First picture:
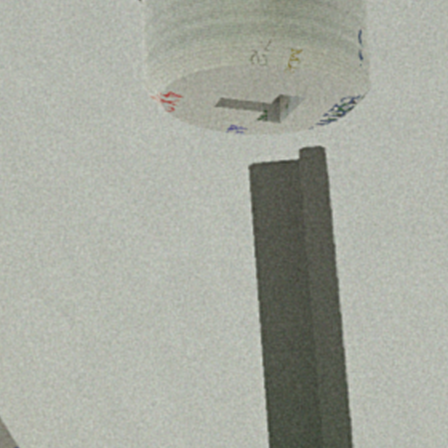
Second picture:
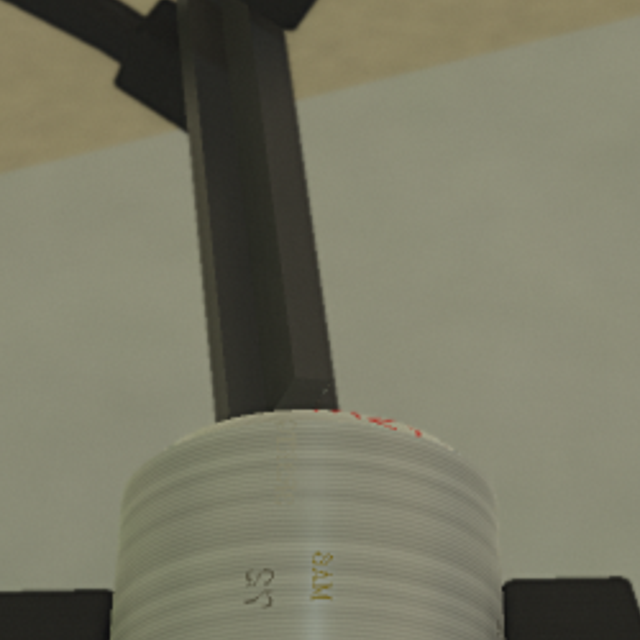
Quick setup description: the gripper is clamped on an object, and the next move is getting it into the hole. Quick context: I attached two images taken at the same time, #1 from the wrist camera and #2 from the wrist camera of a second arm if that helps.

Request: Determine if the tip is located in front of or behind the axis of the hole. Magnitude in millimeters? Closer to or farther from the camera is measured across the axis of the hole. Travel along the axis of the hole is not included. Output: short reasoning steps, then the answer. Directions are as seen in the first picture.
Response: The first picture: tip at (288, 162), hole at (255, 106)
The second picture: tip at (293, 416), hole at (329, 488)
Let g be the gap along the axis, d the offset away from the first picture's camera, and s the offset to the right in the first picture
s ≈ 4.3 mm
In the first picture it looks 7.7 mm out along the axis: 0.94 g + 0.34 d - 0.01 s = 7.7
In the second picture it looks -3.3 mm across the axis (right is positive): 0.96 d - 0.27 s = -3.3
Solving: g = 9.0 mm, d = -2.2 mm
Answer: 2.2 mm in front
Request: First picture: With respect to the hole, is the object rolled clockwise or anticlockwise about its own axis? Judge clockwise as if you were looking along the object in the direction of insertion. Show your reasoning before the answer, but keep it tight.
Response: Across its tip, its midline runs from (254, 165) to (322, 159)
Matched to the hole, that would run from (255, 160) to (320, 165)
So it's rolled about 24° anticlockwise
Answer: anticlockwise
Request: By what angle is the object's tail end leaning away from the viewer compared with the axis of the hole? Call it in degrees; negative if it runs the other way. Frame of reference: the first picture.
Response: -7
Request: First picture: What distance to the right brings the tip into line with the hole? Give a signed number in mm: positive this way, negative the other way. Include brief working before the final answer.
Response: Tip at (288, 162), hole at (255, 106)
Gap along the axis ≈ 9.0 mm
Pushed straight in, it lands at (286, 100)
Its miss has a component of 30.5 px to the right
Scale that way ≈ 7.09 px/mm
Offset = 30.5 / 7.09 = 4.3 mm
Answer: -4.3
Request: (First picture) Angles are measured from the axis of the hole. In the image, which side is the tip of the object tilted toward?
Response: Left
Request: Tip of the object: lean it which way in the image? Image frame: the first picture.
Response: Right
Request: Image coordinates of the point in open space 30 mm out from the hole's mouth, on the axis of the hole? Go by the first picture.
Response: (262, 314)
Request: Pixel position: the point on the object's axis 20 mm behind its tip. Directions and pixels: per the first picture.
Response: (299, 299)
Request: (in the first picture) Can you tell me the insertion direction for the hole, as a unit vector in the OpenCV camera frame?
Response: [-0.05, -0.99, 0.11]
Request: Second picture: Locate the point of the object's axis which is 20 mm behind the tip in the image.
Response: (271, 238)
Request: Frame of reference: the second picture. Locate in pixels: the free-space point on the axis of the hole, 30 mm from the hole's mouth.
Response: (330, 206)
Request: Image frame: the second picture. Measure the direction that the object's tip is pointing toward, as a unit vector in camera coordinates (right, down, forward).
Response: [0.15, 0.84, -0.53]
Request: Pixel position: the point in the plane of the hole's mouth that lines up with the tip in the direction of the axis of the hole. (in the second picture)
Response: (292, 506)
